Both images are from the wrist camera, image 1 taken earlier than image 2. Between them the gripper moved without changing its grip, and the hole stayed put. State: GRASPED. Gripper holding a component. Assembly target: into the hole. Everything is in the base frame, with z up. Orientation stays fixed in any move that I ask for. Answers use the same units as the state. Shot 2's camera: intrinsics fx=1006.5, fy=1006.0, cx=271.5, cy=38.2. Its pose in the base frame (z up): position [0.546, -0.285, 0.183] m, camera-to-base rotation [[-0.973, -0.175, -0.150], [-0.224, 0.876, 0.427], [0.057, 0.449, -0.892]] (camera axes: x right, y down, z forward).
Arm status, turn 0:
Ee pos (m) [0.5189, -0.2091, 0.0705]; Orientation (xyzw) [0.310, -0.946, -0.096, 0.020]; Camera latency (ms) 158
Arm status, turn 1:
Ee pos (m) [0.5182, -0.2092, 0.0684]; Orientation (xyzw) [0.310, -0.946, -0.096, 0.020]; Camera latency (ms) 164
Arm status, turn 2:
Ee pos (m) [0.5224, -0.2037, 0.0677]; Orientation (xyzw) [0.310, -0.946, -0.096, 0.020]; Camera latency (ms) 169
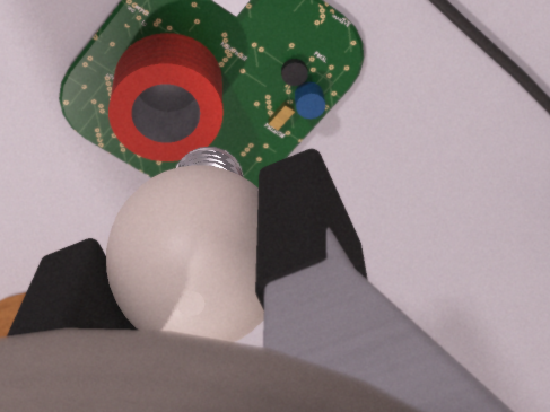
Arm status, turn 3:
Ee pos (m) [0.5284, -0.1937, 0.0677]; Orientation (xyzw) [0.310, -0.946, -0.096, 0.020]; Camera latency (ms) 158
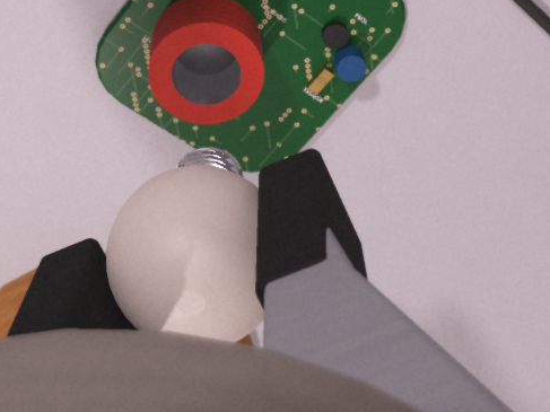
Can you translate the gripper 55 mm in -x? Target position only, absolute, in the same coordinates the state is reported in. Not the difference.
[0.4734, -0.1937, 0.0677]
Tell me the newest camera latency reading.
158 ms
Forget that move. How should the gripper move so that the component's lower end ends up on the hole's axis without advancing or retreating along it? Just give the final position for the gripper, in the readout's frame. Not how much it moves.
[0.5298, -0.1980, 0.0677]
